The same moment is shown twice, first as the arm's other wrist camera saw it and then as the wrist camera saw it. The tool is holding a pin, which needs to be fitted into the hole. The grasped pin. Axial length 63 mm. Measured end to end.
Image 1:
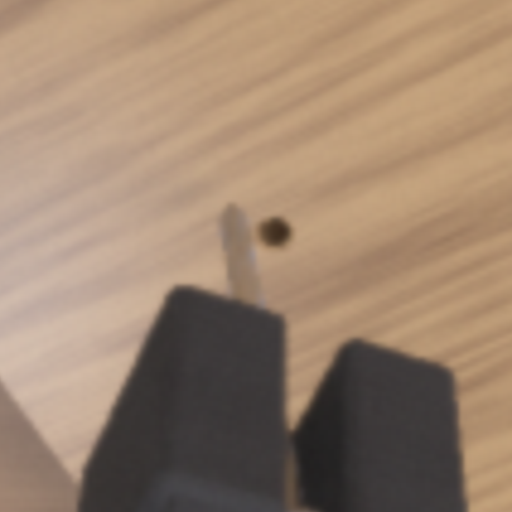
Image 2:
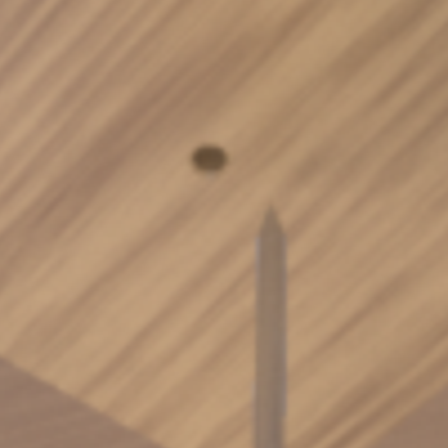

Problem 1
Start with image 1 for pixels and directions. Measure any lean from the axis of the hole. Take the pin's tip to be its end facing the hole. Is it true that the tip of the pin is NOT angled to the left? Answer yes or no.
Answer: no
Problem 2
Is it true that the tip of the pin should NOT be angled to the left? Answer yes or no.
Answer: yes
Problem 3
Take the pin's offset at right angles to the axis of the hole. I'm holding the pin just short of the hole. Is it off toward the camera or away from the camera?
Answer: It's off toward the camera.
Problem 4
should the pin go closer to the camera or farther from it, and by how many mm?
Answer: farther from the camera, 5.3 mm
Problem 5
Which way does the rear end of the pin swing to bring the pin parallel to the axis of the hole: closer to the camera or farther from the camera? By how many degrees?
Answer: Farther, 7°
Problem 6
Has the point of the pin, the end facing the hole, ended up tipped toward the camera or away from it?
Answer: Away from it
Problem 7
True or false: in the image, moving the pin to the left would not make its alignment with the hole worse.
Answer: False
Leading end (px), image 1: (230, 204)
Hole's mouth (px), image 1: (274, 234)
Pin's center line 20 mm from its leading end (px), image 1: (246, 291)
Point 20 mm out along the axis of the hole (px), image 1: (279, 346)
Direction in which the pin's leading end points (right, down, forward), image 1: [-0.10, -0.40, 0.91]
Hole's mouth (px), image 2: (210, 161)
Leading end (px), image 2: (271, 206)
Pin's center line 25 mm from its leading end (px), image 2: (269, 407)
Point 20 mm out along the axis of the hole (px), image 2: (207, 295)
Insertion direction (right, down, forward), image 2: [-0.02, -0.70, 0.72]
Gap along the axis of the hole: 3.0 mm
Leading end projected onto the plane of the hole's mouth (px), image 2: (271, 187)
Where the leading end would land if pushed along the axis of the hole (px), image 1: (230, 189)
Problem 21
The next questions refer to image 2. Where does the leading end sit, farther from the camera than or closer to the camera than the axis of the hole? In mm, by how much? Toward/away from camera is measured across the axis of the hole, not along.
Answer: Farther, 3.1 mm
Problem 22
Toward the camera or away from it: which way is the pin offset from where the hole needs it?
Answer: Away
